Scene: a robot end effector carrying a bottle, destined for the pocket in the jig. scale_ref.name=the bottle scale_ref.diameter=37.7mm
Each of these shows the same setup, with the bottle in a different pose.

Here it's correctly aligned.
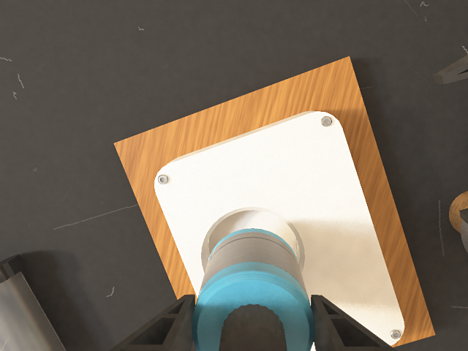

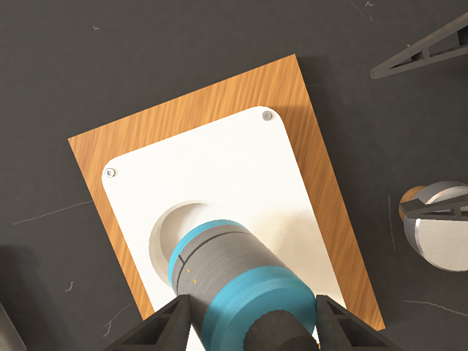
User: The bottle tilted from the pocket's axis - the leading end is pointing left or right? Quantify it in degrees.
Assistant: left, 30 deg
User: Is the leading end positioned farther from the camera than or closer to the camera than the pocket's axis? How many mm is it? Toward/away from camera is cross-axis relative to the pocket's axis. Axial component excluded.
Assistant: closer, 5.8 mm
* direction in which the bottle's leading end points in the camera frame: [-0.43, -0.32, 0.85]

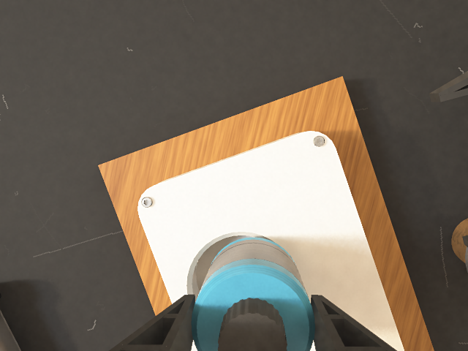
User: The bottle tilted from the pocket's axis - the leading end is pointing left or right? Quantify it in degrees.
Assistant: right, 1 deg
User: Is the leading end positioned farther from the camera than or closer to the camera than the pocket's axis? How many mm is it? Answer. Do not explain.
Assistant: closer, 2.8 mm
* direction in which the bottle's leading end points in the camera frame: [0.05, -0.04, 1.00]

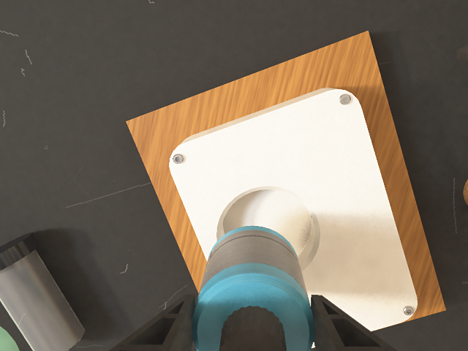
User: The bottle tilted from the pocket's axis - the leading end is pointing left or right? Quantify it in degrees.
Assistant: 0 deg
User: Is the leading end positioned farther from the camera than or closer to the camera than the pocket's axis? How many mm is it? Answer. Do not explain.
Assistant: farther, 6.2 mm
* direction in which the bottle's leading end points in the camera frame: [0.04, -0.21, 0.98]

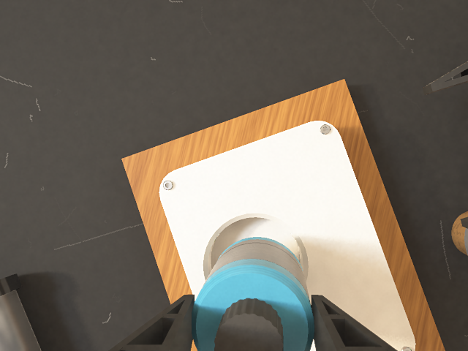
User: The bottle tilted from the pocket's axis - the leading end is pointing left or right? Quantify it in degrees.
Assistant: right, 3 deg
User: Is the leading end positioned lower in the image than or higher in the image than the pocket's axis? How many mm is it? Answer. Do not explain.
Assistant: lower, 4.1 mm
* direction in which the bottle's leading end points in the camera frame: [0.10, -0.05, 0.99]

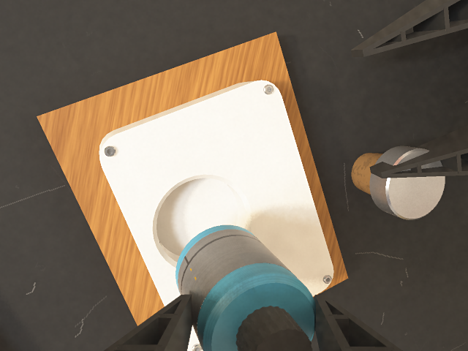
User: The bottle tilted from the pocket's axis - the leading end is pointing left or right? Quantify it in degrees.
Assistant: 0 deg
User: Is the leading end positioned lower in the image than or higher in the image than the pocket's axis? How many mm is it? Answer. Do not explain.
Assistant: lower, 10.8 mm
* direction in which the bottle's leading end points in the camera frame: [-0.32, -0.23, 0.92]

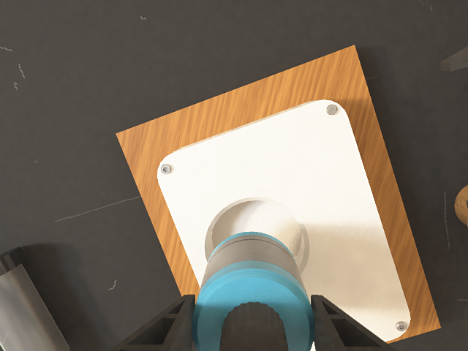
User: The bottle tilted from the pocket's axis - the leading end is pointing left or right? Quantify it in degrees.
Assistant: left, 1 deg
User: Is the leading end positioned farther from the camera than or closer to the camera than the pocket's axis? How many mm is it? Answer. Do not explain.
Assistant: farther, 6.4 mm
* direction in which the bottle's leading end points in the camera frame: [0.03, -0.12, 0.99]

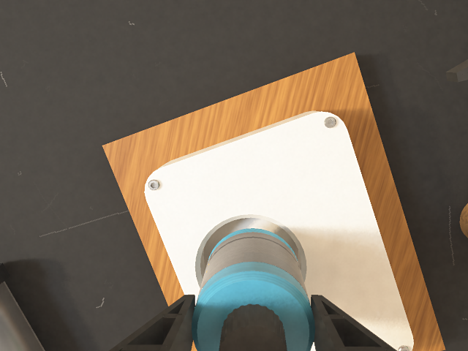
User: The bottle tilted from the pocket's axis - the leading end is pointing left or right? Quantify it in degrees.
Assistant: 0 deg
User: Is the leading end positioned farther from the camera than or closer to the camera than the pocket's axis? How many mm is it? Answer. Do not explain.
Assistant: farther, 0.2 mm
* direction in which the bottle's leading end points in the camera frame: [0.04, -0.17, 0.98]
